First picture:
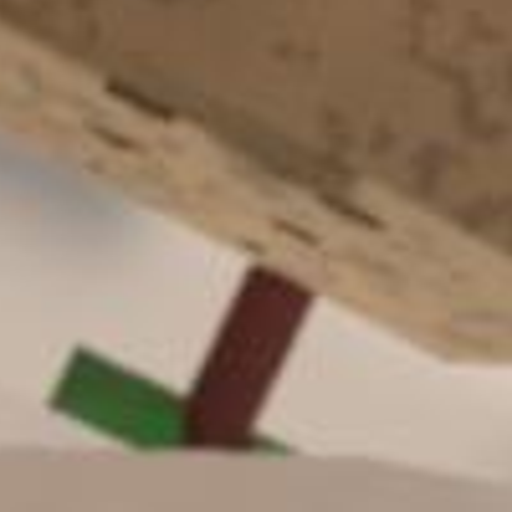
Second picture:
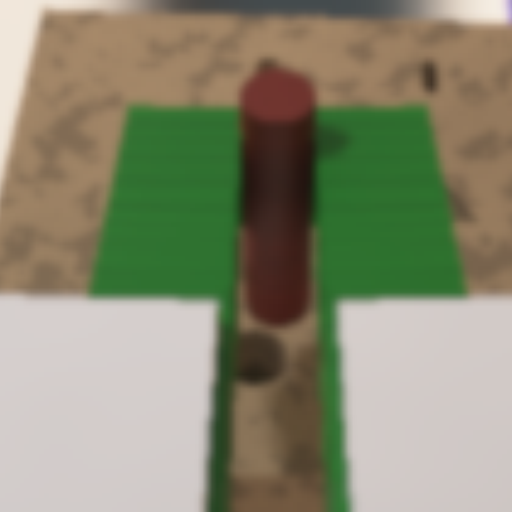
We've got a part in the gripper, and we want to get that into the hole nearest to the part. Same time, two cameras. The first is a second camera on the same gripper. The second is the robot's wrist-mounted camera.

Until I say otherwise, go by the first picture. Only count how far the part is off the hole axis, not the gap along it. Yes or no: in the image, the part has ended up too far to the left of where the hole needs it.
Yes
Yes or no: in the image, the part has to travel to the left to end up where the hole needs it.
No
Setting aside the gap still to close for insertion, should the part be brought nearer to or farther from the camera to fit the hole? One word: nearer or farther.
nearer
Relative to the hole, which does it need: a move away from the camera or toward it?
toward
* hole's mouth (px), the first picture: [349, 211]
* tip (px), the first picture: [283, 279]
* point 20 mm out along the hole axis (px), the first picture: [252, 409]
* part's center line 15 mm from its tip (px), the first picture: [212, 428]
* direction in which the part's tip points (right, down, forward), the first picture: [0.43, -0.90, 0.00]
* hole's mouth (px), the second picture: [254, 357]
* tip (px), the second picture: [277, 302]
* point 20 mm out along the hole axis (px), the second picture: [254, 245]
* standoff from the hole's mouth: 8.1 mm
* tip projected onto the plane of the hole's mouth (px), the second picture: [277, 345]
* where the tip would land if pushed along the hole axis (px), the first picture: [321, 201]
